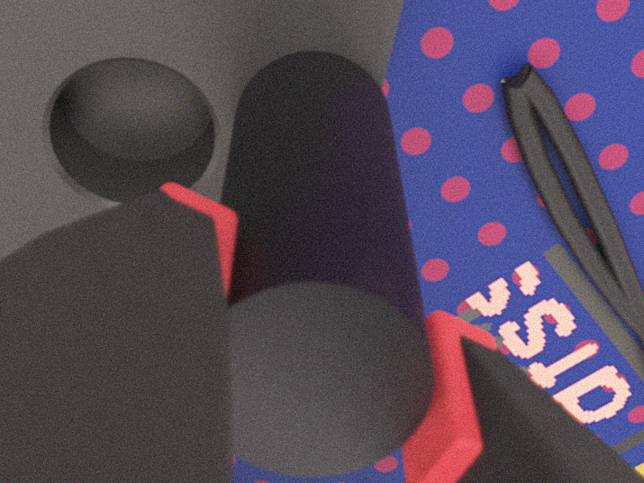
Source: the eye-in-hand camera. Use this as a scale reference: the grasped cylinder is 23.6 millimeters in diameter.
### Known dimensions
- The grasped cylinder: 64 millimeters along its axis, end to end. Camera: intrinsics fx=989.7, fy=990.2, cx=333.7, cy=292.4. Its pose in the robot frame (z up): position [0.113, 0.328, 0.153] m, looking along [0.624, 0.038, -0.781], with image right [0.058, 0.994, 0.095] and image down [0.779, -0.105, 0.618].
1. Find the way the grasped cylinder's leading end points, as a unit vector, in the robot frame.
[0.11, 0.07, -0.99]
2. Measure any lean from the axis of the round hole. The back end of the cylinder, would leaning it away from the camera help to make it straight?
Yes
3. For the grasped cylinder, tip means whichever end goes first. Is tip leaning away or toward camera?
away
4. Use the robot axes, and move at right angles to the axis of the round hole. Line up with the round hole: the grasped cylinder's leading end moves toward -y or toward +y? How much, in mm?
-y, 27.2 mm
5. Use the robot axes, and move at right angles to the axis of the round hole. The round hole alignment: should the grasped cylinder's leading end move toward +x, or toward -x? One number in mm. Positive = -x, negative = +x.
0.0
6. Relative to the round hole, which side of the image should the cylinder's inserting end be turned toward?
Left
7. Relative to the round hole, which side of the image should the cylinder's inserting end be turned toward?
Left
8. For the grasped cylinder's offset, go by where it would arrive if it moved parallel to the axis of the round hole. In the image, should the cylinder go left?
Yes
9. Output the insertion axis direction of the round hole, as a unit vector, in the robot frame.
[0.00, 0.00, -1.00]
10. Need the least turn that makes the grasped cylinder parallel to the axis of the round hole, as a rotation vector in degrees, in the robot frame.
[-4, 6, 0]
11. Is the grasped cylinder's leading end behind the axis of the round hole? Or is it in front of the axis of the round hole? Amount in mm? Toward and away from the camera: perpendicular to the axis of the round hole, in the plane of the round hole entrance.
In front, 3.1 mm
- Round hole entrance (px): (132, 139)
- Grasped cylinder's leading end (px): (313, 127)
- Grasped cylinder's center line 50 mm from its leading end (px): (313, 309)
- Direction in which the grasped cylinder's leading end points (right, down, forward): [-0.02, -0.53, 0.85]
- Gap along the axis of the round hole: 1.7 mm
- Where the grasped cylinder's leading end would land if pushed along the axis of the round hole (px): (312, 121)
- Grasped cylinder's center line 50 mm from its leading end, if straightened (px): (348, 346)
